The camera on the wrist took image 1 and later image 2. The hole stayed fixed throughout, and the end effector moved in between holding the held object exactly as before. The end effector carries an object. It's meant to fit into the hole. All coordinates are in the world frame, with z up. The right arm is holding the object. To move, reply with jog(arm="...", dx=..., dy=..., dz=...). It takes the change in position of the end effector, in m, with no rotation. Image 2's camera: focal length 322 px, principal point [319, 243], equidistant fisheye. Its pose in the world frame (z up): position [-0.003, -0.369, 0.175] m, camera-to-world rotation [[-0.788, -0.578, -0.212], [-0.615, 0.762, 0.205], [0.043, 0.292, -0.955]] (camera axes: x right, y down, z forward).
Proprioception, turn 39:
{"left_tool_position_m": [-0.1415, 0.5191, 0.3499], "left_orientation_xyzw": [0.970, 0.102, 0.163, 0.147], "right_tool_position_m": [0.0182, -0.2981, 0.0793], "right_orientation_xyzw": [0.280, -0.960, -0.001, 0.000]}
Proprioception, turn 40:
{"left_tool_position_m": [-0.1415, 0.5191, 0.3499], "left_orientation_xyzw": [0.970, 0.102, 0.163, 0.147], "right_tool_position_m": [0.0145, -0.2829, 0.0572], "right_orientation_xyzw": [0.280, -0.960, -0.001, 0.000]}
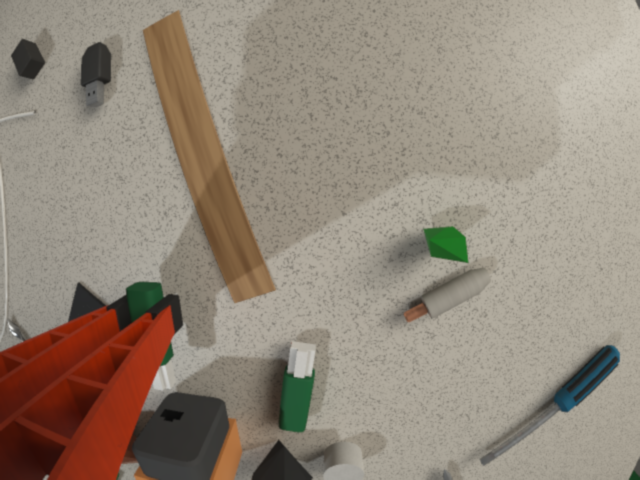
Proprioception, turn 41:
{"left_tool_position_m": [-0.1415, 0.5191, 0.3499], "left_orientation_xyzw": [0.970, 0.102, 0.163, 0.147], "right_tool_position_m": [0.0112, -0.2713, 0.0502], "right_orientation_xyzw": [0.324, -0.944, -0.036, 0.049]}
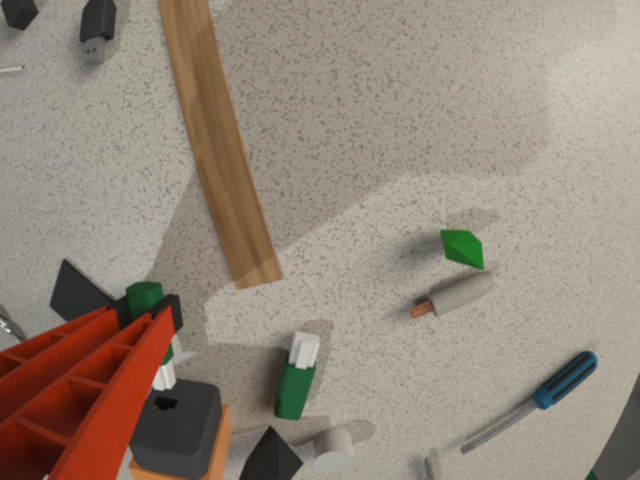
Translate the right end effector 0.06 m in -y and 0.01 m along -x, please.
jog(arm="right", dx=-0.0100, dy=-0.0600, dz=0.0000)
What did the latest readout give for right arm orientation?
[0.324, -0.944, -0.036, 0.049]
